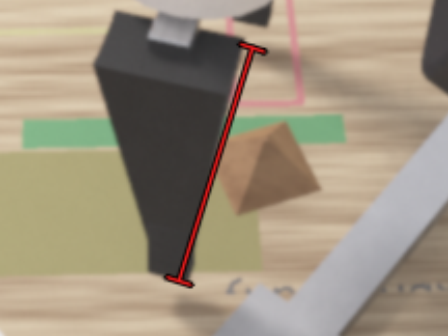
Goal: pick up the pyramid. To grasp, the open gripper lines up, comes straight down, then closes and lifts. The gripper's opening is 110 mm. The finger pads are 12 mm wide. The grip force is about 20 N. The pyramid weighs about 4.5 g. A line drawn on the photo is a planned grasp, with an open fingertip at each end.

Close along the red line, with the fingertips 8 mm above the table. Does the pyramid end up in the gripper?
No.
